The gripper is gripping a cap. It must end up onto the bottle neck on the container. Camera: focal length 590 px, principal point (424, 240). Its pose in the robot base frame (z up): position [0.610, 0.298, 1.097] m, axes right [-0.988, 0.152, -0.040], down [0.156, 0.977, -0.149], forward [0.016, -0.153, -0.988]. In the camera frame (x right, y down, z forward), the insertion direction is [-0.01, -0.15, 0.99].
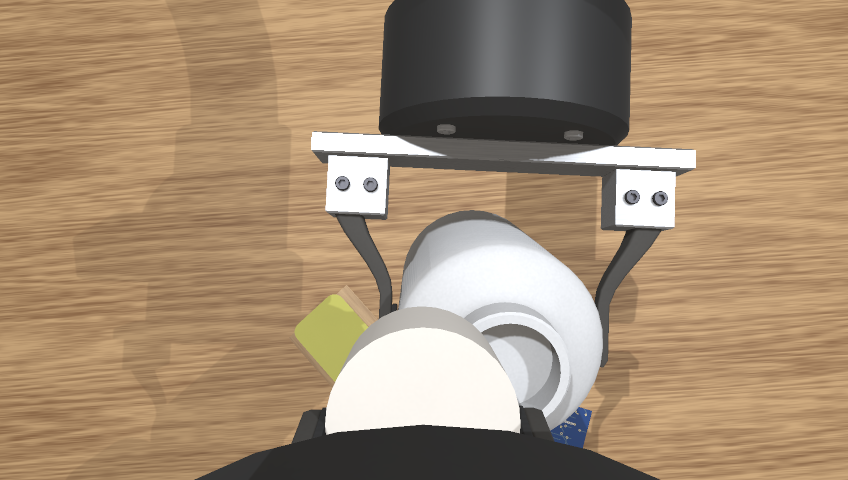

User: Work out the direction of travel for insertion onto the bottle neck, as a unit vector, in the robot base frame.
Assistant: [0.00, -0.30, -0.95]
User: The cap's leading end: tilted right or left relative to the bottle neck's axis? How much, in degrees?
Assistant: 2° left
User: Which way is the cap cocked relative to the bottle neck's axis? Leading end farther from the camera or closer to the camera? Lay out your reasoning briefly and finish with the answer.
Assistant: Leading end at (421, 384)
20 mm back along its center line: (422, 413)
If it were straight, that would be at (422, 425)
The difference has a component of 10.5 px closer to the camera
At about 4.8 px/mm, that's 10.5 / 4.8 = 2.2 mm
Its tail end leans asin(2.2 / 20) = 6° that way, so its leading end points farther from the camera
So: Farther
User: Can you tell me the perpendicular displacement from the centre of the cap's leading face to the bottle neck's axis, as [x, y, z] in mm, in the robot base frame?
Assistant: [-20.8, 2.6, -0.8]
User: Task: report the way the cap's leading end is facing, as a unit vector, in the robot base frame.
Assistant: [0.02, -0.19, -0.98]
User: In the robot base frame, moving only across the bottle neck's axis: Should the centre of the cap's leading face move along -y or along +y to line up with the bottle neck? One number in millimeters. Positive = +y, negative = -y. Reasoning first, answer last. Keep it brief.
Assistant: Move right ≈ 20.7 mm, along [-1.00, -0.04, 0.01]
Move farther from the camera ≈ 3.7 mm, along [-0.05, 0.95, -0.30]
y: 20.7 × -0.04 + 3.7 × 0.95 = 2.7 mm
So: 2.7
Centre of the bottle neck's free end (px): (509, 373)
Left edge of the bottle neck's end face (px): (450, 385)
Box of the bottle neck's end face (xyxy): [449, 315, 569, 429]
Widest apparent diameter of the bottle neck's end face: 121 px
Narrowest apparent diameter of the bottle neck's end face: 114 px
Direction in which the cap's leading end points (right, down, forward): [-0.01, -0.04, 1.00]
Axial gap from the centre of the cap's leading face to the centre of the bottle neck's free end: 5.5 mm
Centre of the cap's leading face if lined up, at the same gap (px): (512, 382)
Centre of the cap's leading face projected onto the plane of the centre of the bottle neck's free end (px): (421, 375)
